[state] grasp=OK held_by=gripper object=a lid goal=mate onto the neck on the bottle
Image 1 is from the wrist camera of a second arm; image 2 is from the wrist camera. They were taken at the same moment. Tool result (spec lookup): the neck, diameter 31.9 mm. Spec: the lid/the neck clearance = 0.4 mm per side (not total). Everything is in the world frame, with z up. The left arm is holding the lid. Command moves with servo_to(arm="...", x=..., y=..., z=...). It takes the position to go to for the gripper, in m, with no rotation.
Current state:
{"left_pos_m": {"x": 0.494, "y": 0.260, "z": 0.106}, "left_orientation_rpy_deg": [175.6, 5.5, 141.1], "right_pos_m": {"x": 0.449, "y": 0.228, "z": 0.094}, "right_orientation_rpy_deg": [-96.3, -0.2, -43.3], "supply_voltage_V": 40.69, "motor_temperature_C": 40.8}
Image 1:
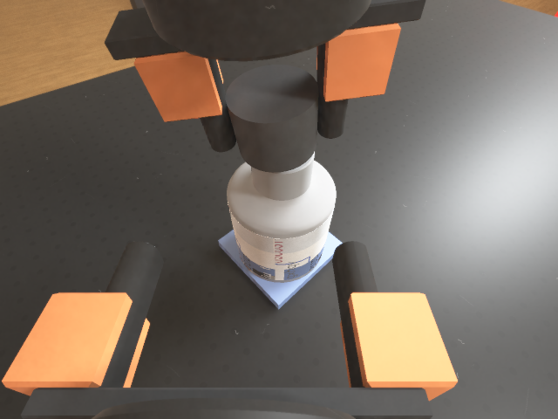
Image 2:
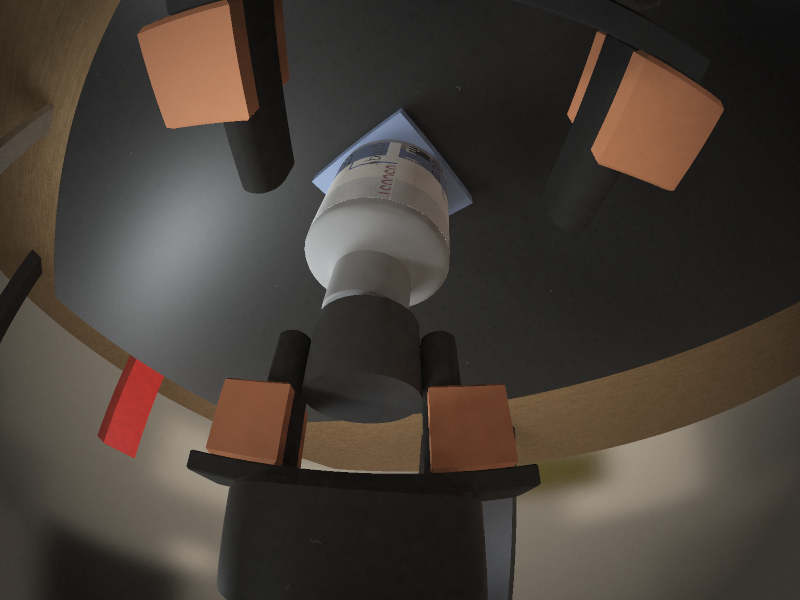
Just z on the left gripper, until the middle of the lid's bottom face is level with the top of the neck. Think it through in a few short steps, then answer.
Now at {"x": 0.494, "y": 0.260, "z": 0.106}
Move by {"x": 0.000, "y": 0.000, "z": -0.005}
x: 0.494 + 0.000 = 0.494
y: 0.260 + 0.000 = 0.260
z: 0.106 - 0.005 = 0.101
Answer: servo_to(arm="left", x=0.494, y=0.260, z=0.101)

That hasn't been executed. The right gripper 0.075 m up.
servo_to(arm="right", x=0.449, y=0.228, z=0.169)
